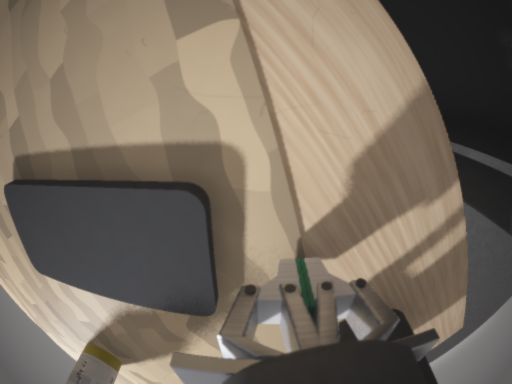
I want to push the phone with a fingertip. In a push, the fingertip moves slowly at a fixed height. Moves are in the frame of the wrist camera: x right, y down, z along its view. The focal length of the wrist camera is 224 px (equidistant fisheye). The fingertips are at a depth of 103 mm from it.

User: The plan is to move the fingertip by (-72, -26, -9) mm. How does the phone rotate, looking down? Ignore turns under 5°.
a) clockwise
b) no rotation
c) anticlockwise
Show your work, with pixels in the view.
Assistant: The push goes from (298, 271) to (144, 219).
In the view, it goes mostly left.
The center of mass is at (84, 244).
The push's line passes above the center of mass.
Pushing left, above the center of mass, turns it counterclockwise.
Answer: c

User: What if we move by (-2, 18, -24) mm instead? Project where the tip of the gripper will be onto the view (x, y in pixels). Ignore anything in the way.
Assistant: (300, 329)

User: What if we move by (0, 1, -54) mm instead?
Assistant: (331, 337)
